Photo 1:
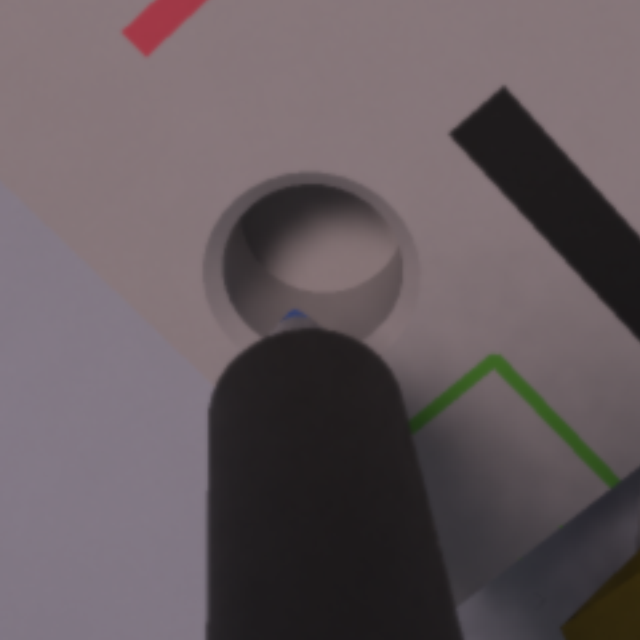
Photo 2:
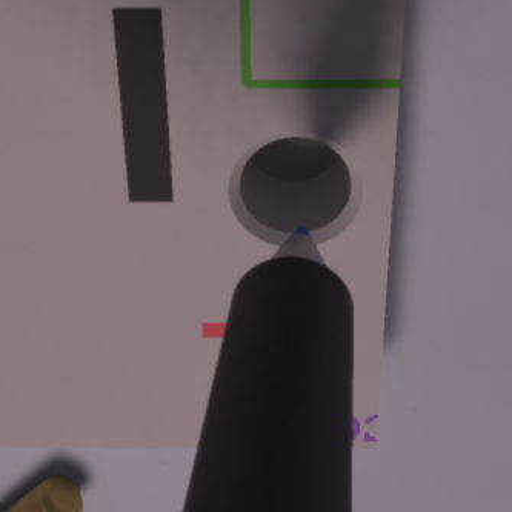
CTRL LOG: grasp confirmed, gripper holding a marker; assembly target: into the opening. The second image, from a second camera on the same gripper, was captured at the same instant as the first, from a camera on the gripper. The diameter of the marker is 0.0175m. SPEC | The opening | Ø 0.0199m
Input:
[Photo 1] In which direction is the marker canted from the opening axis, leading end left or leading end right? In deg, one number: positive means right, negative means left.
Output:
-7
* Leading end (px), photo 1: (295, 317)
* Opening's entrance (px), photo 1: (311, 276)
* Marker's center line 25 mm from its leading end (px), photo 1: (307, 425)
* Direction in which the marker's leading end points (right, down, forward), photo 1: [-0.13, -0.37, 0.92]
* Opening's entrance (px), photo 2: (295, 192)
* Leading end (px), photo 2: (301, 231)
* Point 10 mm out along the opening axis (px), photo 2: (296, 222)
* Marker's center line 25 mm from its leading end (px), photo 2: (291, 315)
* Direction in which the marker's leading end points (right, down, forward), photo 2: [0.09, -0.39, 0.92]
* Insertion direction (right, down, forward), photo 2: [0.01, -0.47, 0.88]
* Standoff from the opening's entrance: 12 mm
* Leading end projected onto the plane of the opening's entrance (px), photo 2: (300, 194)
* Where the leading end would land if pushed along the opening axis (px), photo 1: (302, 277)
